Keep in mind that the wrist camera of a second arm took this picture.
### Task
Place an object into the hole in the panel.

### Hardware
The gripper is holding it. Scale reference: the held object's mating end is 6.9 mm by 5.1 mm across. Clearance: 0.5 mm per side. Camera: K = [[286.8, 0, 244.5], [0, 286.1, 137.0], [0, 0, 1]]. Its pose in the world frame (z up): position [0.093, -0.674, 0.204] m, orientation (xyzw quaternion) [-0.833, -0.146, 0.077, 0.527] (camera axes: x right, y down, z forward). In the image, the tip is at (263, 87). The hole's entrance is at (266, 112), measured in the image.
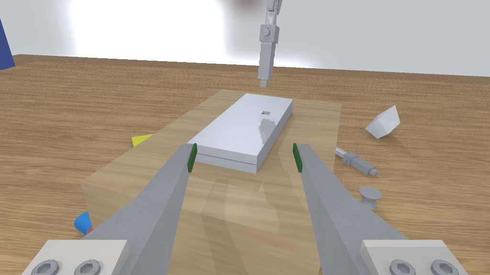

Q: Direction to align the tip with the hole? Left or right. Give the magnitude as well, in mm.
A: Right, 3 mm
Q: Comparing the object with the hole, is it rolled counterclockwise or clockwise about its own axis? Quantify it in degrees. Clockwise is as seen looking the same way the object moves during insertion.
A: Can't tell exactly from this view: probably between 14° clockwise and 42° counterclockwise. I'd look again from closer, or from another side.
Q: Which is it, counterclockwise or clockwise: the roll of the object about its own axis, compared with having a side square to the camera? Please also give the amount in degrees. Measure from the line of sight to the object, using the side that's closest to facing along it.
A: Unclear from this view: probably between 32° clockwise and 24° counterclockwise. I'd look again from closer, or from another side.
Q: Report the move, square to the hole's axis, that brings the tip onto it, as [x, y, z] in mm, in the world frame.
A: [5.0, -7.4, 0.0]
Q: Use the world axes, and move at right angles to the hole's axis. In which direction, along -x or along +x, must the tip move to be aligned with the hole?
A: +x
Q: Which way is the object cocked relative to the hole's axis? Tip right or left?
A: Left
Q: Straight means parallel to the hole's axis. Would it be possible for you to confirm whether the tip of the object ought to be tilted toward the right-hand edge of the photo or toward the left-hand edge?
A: It ought to be tilted toward the right-hand edge.
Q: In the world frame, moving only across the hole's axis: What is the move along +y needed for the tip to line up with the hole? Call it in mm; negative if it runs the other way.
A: -7
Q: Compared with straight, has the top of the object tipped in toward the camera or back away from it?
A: It has tipped 11 degrees back away from the camera.
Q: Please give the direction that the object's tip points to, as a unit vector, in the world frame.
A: [0.00, -0.20, -0.98]
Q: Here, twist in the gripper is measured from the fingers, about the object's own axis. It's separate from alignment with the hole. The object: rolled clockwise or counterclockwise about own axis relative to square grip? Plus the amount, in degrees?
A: Hard to tell from this view: probably between 6° clockwise and 49° counterclockwise. I'd look again from closer, or from another side.
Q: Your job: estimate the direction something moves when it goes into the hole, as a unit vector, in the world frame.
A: [0.00, 0.00, -1.00]
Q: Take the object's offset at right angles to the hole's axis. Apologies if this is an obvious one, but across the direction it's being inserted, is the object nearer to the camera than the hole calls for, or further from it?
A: further
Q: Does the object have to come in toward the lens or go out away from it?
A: in
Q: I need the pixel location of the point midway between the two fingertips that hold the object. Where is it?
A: (272, 12)
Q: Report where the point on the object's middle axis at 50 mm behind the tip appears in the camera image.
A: (270, 22)
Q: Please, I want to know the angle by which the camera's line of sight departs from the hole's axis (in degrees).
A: 70°
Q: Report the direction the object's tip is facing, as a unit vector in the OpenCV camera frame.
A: [-0.09, 0.96, 0.25]
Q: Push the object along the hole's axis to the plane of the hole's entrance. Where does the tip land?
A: (262, 109)
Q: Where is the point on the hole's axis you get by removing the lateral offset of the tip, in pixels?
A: (267, 90)
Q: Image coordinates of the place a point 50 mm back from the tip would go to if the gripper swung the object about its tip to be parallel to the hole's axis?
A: (267, 22)
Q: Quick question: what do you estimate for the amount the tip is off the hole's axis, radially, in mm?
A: 9 mm
